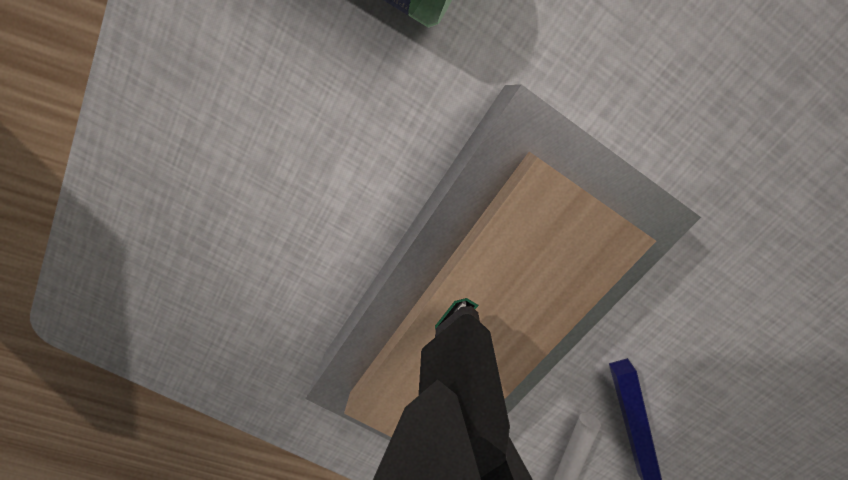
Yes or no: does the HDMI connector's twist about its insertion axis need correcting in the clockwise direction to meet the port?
No
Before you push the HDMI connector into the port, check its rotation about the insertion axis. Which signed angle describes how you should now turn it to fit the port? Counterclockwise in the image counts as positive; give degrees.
+11°
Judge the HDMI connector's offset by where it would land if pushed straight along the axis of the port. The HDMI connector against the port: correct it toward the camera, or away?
away
